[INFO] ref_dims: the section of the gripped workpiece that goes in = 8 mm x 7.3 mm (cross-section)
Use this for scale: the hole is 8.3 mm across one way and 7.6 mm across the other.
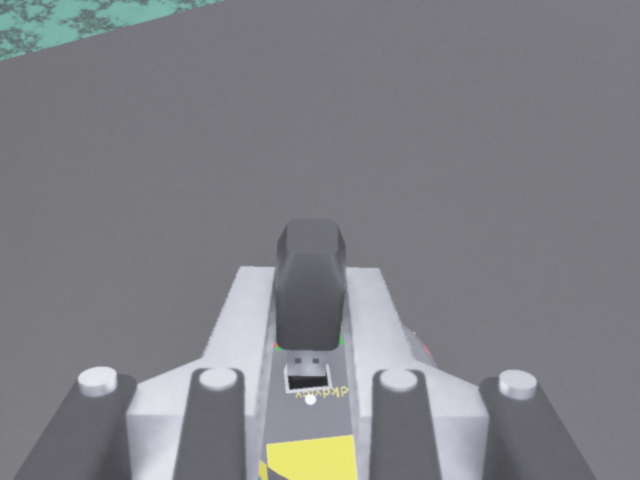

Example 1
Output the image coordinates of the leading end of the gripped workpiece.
(306, 361)
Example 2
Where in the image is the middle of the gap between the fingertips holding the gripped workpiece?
(309, 291)
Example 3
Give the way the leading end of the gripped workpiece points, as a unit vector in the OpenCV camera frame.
[-0.04, 0.69, 0.72]
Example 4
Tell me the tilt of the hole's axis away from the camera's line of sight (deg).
33
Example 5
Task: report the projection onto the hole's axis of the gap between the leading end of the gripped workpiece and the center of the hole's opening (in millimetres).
2
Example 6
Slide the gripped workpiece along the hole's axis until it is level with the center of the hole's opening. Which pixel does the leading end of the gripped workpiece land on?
(306, 367)
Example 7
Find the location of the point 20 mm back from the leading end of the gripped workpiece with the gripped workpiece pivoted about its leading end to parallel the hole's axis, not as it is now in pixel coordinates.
(306, 302)
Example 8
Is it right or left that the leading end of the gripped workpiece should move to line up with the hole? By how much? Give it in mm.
0 mm
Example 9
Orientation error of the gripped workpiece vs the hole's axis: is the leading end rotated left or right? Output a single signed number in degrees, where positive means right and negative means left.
-1
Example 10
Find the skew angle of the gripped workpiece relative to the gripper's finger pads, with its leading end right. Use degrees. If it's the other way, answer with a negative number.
-1
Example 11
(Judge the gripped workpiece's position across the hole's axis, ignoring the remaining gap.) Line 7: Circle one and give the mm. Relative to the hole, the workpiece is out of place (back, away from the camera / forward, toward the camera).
Back, away from the camera, 1 mm
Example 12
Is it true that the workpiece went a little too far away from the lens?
Yes
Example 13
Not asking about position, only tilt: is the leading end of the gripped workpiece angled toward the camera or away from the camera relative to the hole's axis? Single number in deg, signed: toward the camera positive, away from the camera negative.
0
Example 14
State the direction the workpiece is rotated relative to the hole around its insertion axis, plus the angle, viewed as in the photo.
clockwise, 7°
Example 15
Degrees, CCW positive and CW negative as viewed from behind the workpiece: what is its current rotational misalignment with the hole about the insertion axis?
-7°
